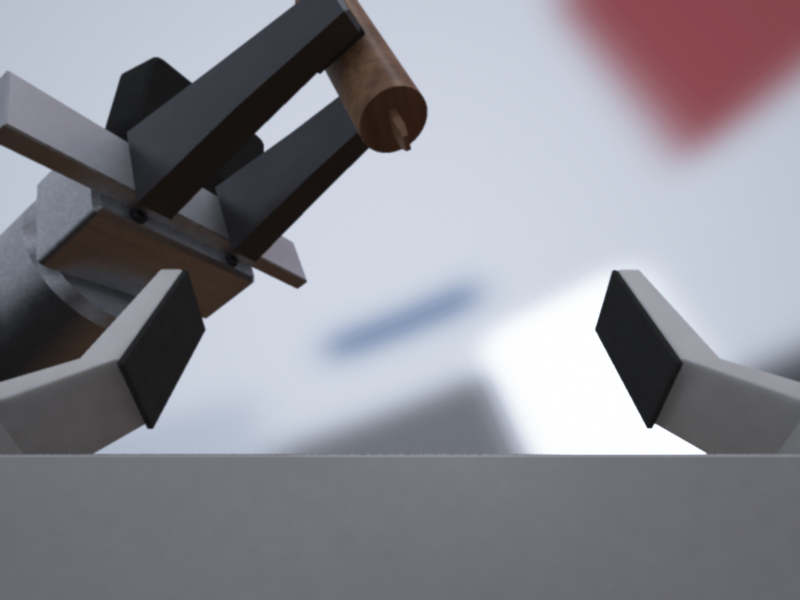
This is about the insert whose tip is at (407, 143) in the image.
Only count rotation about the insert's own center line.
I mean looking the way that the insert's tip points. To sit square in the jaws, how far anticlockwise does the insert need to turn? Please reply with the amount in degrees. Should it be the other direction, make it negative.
-20

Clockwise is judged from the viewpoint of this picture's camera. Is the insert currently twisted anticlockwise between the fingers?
No

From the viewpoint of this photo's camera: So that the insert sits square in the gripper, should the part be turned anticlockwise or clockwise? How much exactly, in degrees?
Anticlockwise, 20°

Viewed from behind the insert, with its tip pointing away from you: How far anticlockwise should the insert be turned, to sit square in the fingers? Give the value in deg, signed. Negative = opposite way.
-20
